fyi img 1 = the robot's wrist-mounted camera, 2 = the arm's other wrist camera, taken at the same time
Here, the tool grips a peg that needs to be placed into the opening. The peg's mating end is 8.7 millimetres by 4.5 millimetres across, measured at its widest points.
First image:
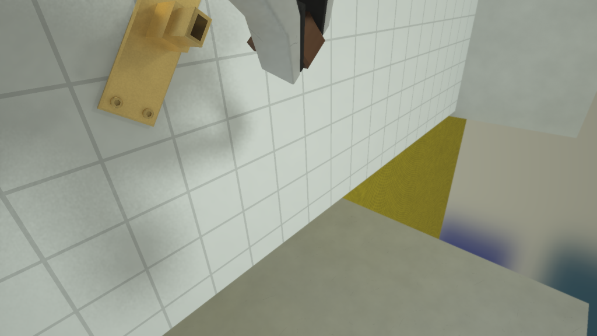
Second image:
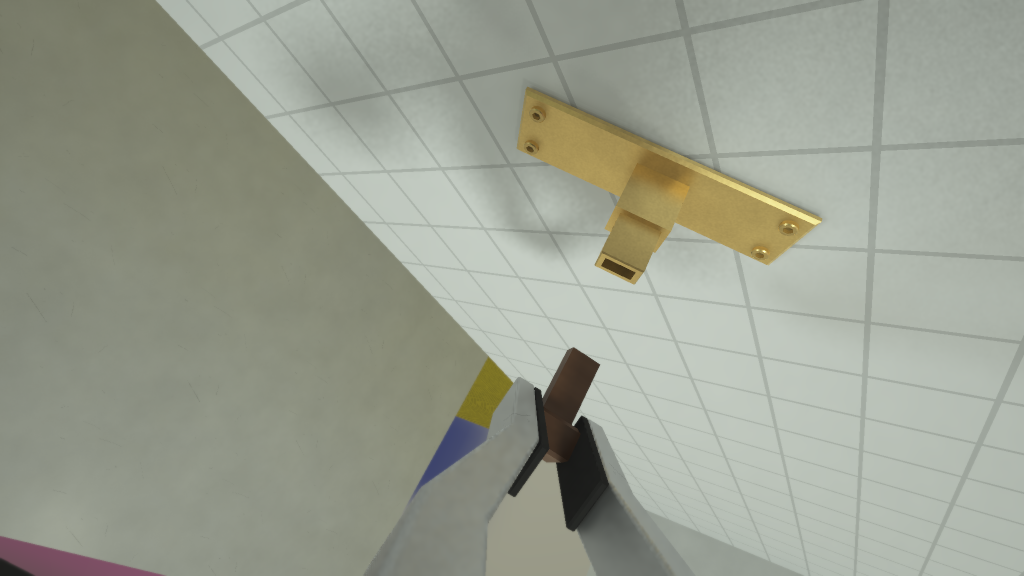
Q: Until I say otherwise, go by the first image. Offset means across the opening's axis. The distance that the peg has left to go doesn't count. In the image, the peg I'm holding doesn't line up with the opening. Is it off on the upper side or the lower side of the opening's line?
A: lower
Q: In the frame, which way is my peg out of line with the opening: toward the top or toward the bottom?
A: bottom
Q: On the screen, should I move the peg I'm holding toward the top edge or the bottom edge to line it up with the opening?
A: top
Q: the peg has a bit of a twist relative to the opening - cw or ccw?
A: cw
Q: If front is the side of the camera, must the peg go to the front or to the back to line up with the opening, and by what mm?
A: To the front, 10.1 mm.
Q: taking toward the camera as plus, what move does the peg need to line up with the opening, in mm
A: +10.1 mm
